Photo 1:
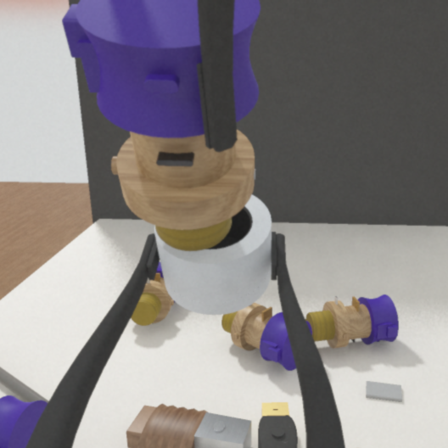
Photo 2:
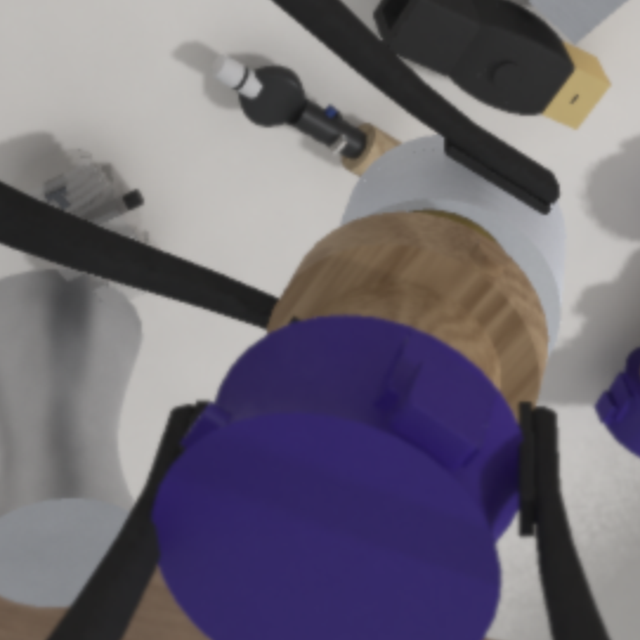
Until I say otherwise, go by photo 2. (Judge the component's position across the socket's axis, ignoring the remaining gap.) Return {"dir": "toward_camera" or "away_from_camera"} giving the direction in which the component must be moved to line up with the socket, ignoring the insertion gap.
{"dir": "away_from_camera"}
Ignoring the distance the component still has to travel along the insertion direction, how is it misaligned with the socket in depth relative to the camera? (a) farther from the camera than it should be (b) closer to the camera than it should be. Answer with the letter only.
b
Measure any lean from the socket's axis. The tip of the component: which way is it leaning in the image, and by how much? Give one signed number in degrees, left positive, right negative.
-4°
